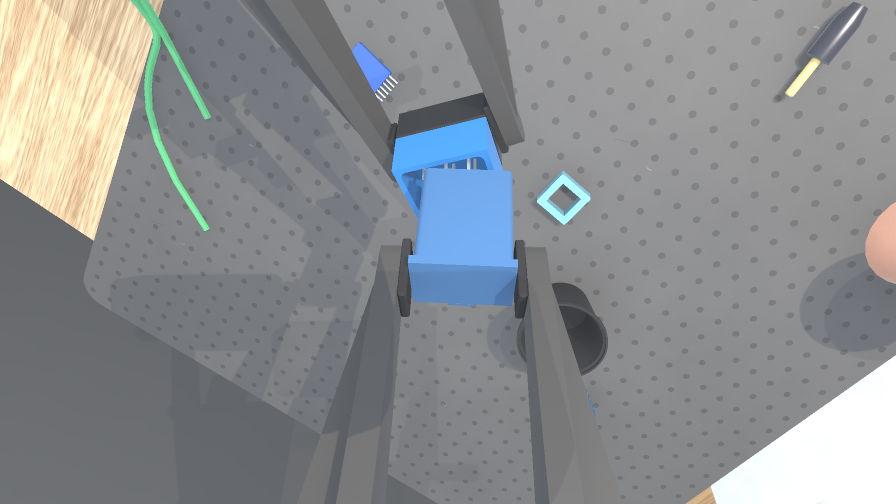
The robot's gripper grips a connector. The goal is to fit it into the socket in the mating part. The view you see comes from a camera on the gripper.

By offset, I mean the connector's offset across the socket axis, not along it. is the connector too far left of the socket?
no

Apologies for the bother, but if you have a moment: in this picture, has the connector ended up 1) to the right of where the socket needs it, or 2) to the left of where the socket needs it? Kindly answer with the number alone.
1

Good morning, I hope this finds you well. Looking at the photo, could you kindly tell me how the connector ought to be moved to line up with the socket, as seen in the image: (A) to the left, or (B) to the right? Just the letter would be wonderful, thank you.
A

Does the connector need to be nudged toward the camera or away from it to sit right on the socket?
Away from it

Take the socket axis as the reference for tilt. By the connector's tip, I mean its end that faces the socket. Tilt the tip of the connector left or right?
Left

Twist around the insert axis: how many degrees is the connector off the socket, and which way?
17°, clockwise

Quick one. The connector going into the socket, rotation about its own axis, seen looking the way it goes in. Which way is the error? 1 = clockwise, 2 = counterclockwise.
1
